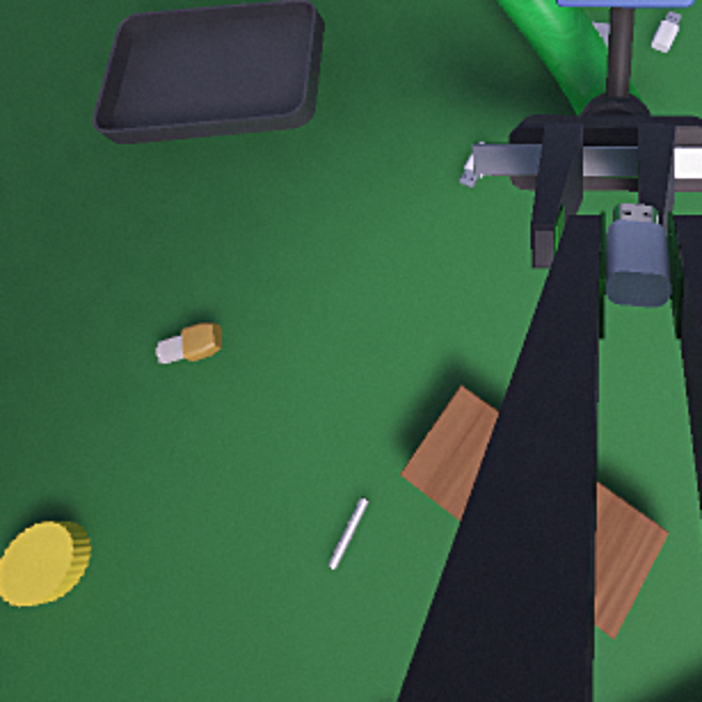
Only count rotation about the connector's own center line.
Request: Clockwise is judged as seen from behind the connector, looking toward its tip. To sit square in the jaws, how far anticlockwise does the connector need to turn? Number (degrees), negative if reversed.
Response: 6
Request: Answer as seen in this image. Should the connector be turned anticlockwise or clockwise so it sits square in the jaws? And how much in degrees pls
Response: 6° anticlockwise
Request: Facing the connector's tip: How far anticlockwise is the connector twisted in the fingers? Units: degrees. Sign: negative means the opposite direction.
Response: 6
